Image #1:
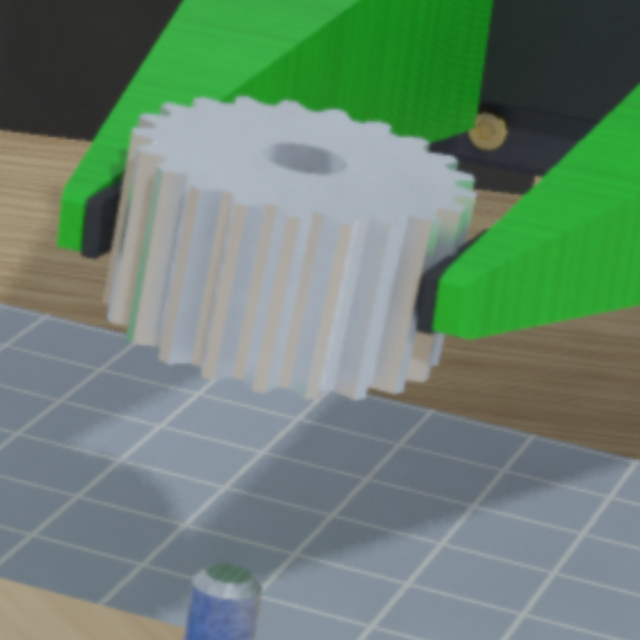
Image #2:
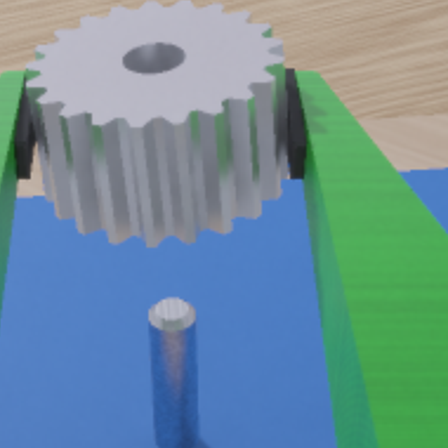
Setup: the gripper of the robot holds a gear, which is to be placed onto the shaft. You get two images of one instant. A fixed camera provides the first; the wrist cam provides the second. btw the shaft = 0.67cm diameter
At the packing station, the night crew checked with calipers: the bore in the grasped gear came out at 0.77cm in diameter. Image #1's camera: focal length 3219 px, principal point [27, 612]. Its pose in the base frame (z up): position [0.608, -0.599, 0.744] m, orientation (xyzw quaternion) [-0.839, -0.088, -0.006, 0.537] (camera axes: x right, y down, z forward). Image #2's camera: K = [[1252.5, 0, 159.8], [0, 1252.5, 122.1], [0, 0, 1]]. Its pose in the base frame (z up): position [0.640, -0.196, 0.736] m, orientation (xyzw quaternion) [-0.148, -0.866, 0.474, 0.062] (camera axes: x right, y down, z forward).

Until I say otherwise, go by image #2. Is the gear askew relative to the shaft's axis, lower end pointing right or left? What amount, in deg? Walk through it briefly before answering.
Lower end at [166, 171]
10 mm back along its center line: [158, 104]
If it were straight, that would be at [163, 104]
The difference has a component of 4.8 px left
At about 8.18 px/mm, that's 4.8 / 8.18 = 0.6 mm
Its upper end leans asin(0.6 / 10) = 3° that way, so its lower end points right
=> 3 deg right
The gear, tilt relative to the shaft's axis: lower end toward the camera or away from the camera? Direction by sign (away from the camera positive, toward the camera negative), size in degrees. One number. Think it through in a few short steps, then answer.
If it were straight, the gear would be seen about 55° from end-on
It's seen about 56° from end-on
Its upper end leans 56 - 55 = 1° away from the camera, so its lower end points toward the camera
=> -1
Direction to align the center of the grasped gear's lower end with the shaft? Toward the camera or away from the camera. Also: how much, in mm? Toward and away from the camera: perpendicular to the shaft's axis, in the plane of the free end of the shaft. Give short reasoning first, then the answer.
Image #2: lower end at [166, 171], shaft at [171, 308]
Image #1: lower end at [271, 327], shaft at [228, 573]
Let g be the gap along the axis, d the offset away from image #2's camera, and s the offset to the right in image #2
s ≈ 0.0 mm
In image #2 it looks 17.2 mm out along the axis: 0.75 g + 0.66 d = 17.2
In image #1 it looks 22.9 mm out along the axis: 0.91 g - 0.38 d + 0.13 s = 22.9
Solving: g = 24.4 mm, d = -1.7 mm
=> 1.7 mm away
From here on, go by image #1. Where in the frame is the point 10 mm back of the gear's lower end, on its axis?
[291, 225]
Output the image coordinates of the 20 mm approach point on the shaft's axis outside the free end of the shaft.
[257, 376]
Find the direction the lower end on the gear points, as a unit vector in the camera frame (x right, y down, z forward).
[-0.15, 0.87, 0.46]
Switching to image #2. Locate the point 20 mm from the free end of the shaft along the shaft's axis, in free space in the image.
[167, 191]
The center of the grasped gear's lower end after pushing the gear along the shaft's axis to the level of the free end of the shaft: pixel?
[171, 316]
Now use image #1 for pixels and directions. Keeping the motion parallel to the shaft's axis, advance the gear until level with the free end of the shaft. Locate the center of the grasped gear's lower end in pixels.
[235, 568]
